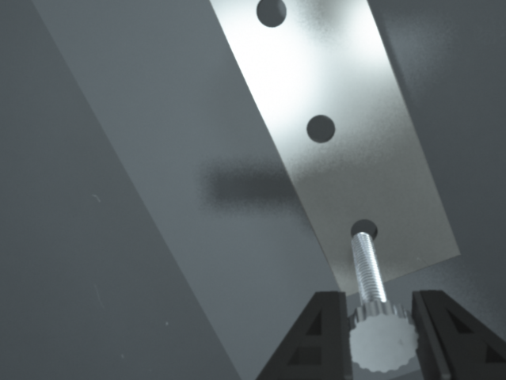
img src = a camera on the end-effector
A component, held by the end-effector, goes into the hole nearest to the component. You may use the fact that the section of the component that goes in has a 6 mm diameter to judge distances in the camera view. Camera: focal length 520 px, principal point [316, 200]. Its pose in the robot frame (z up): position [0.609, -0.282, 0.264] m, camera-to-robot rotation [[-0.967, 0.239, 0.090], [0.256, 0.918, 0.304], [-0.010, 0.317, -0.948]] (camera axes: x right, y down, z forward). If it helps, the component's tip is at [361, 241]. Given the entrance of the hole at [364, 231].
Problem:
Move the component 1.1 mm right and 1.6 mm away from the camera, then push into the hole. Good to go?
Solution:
Not yet. That move goes the wrong way. Tilt the component's tail end 5° toward the camera, pivoting on its tip. Shift the component 1.1 mm right and 1.6 mm toward the camera. Then guide it straight in.
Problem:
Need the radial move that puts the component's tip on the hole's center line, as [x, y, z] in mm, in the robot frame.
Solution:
[-1.2, -1.5, 0.0]
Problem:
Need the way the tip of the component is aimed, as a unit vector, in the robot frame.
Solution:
[0.00, -0.08, -1.00]
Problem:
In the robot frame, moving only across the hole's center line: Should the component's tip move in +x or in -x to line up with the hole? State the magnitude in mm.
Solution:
-x, 1.2 mm
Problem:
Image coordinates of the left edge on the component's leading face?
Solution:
[351, 243]
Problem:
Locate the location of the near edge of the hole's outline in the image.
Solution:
[361, 219]
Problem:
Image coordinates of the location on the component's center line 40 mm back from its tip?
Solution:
[380, 331]
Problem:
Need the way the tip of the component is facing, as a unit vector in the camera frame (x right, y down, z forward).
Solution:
[-0.02, -0.39, 0.92]
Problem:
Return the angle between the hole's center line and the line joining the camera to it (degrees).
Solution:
22°
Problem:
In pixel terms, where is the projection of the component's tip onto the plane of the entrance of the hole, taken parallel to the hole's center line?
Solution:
[361, 237]
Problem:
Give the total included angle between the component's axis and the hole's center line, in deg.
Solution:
5°
